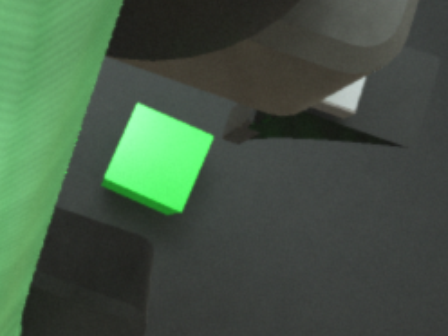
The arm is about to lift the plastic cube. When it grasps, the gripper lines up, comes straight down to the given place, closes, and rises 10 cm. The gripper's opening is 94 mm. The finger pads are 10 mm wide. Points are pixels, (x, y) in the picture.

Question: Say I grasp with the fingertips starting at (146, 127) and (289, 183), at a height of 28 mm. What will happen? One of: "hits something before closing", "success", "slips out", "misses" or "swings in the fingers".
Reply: hits something before closing
